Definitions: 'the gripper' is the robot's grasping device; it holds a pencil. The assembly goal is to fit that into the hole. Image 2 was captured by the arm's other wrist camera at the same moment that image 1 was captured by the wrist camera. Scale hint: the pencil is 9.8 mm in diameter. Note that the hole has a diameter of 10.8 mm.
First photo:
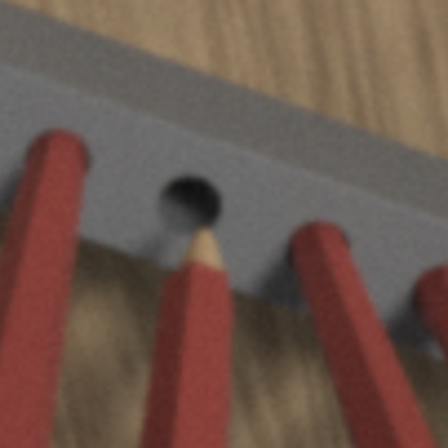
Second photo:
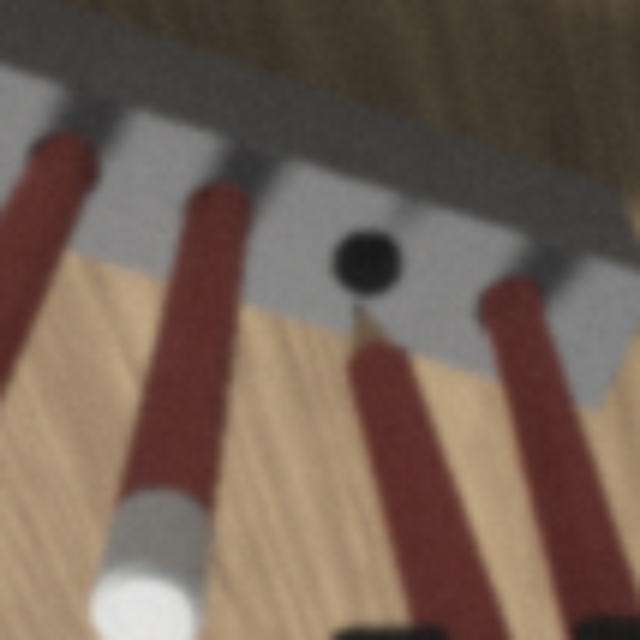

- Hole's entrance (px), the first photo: [189, 205]
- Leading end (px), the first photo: [204, 222]
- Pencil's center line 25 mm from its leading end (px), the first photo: [197, 298]
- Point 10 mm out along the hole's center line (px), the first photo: [192, 230]
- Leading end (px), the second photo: [357, 306]
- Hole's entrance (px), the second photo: [367, 263]
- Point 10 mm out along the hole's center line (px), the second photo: [369, 289]
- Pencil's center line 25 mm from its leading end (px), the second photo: [380, 379]
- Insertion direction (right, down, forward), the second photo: [-0.02, -0.51, 0.86]
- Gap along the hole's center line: 11 mm
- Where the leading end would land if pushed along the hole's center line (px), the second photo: [356, 276]
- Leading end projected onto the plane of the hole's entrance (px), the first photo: [200, 195]
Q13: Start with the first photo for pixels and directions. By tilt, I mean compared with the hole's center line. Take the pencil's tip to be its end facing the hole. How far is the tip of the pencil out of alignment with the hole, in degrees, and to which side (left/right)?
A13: 5 degrees, right
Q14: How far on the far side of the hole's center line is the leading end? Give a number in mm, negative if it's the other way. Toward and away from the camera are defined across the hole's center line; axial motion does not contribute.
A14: -2
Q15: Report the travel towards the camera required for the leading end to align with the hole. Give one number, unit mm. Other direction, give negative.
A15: -2
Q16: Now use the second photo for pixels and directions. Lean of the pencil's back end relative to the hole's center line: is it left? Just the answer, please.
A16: No
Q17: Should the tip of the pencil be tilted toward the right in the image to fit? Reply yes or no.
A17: yes
